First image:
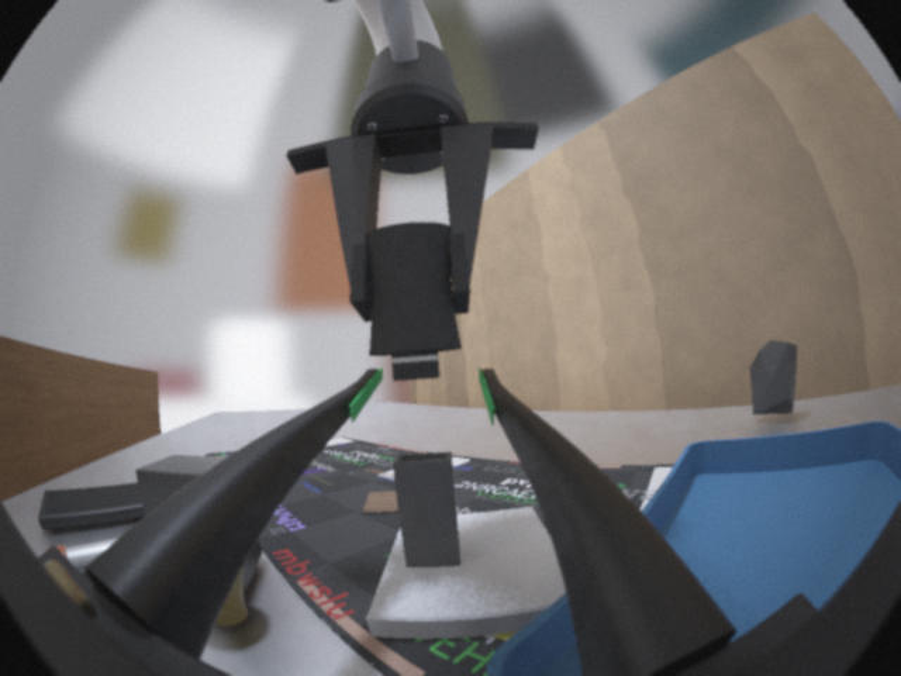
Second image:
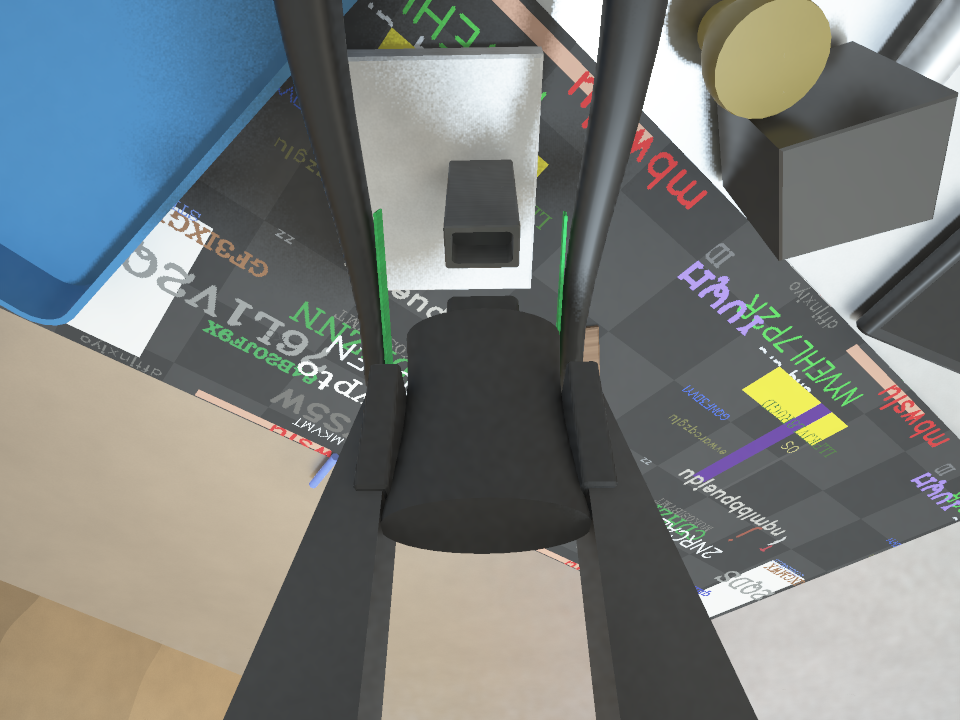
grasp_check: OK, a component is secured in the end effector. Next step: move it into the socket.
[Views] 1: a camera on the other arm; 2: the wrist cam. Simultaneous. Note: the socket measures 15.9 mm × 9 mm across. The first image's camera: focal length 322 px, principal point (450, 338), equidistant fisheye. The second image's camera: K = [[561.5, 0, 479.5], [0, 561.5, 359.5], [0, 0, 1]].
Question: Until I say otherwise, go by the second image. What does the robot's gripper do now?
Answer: It's lined up and straight, so push it straight in.
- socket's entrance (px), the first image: (423, 456)
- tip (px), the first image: (416, 379)
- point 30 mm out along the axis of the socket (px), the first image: (415, 368)
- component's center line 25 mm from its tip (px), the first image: (412, 306)
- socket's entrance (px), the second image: (482, 248)
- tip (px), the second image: (482, 311)
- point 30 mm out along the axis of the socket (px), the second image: (483, 321)
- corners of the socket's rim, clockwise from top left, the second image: (449, 232), (513, 231), (513, 262), (451, 263)
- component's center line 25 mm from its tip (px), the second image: (484, 392)
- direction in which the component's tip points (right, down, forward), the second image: [0.00, -0.67, 0.74]
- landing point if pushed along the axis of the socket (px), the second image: (482, 248)
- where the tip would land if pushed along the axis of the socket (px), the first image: (423, 456)
